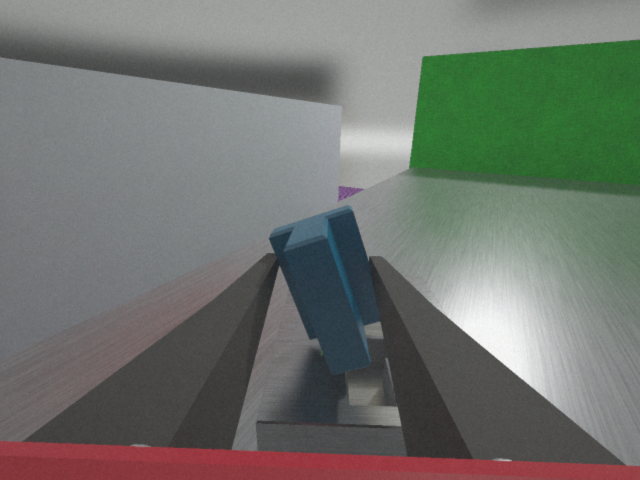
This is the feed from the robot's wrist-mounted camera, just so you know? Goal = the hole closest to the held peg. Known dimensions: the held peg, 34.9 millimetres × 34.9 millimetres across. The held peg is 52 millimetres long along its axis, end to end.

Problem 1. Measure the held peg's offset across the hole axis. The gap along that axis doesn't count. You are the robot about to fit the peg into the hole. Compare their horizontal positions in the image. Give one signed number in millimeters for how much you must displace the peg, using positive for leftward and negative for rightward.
-8.1 mm
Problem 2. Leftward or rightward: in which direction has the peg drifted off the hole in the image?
Leftward
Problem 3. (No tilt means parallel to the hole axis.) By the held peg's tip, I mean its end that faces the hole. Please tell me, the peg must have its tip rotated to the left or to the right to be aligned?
To the left.
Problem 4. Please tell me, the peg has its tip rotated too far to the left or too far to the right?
Too far to the right.
